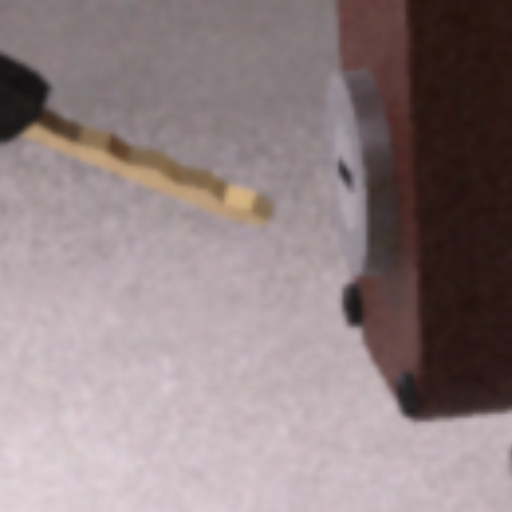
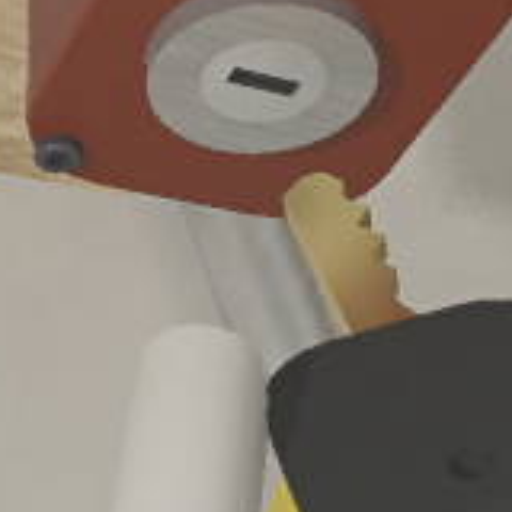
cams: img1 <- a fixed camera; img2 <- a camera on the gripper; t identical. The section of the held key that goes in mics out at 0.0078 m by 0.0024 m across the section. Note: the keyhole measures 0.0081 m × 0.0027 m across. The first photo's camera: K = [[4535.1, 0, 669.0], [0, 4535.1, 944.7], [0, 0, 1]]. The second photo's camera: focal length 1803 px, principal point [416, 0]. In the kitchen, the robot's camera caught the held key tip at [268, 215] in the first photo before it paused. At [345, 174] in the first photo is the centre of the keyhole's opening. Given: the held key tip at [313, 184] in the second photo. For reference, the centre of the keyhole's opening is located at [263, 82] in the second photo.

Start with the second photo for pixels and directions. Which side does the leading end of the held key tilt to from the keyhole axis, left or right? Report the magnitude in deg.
left, 11°
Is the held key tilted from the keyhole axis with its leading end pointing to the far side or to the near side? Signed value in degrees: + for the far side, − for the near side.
+25
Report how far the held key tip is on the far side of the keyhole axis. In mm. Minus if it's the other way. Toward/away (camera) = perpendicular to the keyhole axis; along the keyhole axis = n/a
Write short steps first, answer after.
The second photo: leading end at [313, 184], keyhole at [263, 82]
The first photo: leading end at [268, 215], keyhole at [345, 174]
Let g be the gap along the axis, d the offset away from the second photo's camera, and s the offset to the right in the second photo
s ≈ 4.1 mm
In the second photo it looks 11.4 mm out along the axis: 0.77 g + 0.64 d - 0.01 s = 11.4
In the first photo it looks 3.9 mm across the axis (down is positive): 0.98 d - 0.18 s = 3.9
Solving: g = 10.9 mm, d = 4.7 mm
Final answer: +4.7
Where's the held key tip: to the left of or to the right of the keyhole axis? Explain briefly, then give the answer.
Leading end at [313, 184], keyhole at [263, 82]
Gap along the axis ≈ 10.9 mm
Pushed straight in, it lands at [304, 105]
Its miss has a component of 37.8 px right
Scale that way ≈ 9.13 px/mm
Offset = 37.8 / 9.13 = 4.1 mm
Final answer: right
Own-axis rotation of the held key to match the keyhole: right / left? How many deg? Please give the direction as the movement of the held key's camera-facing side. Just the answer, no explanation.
right, 30°
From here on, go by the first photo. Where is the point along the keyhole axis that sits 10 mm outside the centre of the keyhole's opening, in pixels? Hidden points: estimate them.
[266, 182]
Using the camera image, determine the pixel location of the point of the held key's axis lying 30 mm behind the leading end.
[41, 122]
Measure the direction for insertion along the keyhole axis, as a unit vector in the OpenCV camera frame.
[0.97, -0.13, 0.22]
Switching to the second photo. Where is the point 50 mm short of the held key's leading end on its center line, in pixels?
[459, 453]
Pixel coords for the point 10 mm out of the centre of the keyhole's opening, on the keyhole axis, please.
[270, 154]
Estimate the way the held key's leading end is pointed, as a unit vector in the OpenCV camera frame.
[-0.29, -0.35, 0.89]
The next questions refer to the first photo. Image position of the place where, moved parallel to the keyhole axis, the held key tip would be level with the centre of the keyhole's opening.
[356, 206]
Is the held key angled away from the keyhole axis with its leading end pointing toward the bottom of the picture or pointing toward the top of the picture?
down
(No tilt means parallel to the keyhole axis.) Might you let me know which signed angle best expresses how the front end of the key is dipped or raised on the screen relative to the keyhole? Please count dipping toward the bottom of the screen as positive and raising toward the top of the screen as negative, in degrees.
+27°
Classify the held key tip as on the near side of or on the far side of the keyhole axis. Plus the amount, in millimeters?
near side, 4.9 mm
